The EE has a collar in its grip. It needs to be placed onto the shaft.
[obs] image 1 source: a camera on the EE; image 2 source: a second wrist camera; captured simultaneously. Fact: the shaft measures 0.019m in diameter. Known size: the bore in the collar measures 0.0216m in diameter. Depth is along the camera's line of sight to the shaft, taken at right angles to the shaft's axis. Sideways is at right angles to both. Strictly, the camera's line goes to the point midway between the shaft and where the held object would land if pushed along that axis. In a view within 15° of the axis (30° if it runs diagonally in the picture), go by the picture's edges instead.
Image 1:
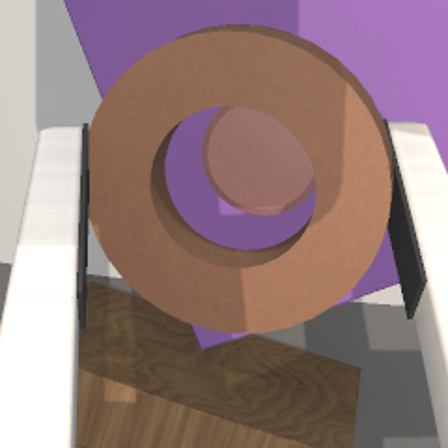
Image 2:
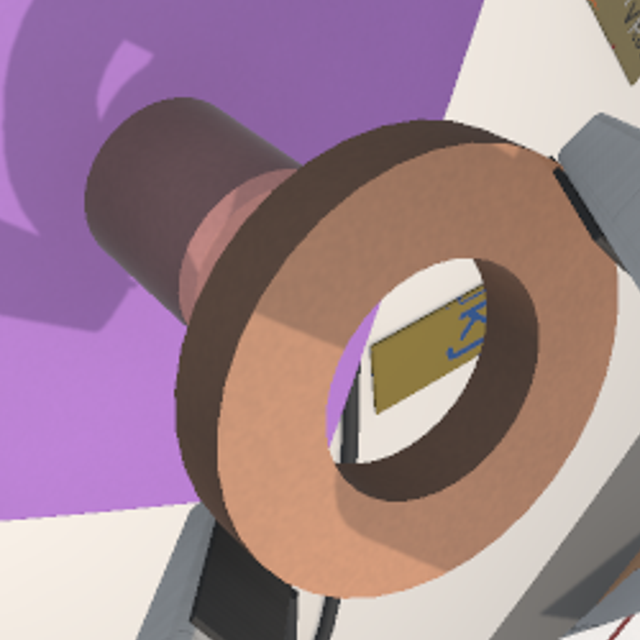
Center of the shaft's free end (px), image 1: (262, 155)
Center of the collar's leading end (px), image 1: (242, 174)
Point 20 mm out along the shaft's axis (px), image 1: (242, 176)
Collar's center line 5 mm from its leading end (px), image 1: (235, 184)
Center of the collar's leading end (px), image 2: (387, 349)
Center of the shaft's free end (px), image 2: (272, 267)
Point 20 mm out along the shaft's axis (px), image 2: (410, 373)
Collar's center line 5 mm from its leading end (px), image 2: (423, 373)
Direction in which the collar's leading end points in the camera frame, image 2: [-0.58, -0.22, 0.78]
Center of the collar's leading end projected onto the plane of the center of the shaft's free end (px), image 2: (273, 262)
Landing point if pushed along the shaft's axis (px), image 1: (258, 156)
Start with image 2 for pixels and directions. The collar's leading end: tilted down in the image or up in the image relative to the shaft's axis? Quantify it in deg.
2° down
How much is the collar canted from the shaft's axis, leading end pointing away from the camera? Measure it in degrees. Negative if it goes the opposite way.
7
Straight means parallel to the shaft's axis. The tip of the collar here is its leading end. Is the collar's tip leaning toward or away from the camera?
It's leaning away from the camera.
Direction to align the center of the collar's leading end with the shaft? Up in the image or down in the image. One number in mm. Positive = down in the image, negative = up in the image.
0.4
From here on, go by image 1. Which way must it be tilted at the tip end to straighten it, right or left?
left
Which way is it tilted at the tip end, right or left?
right
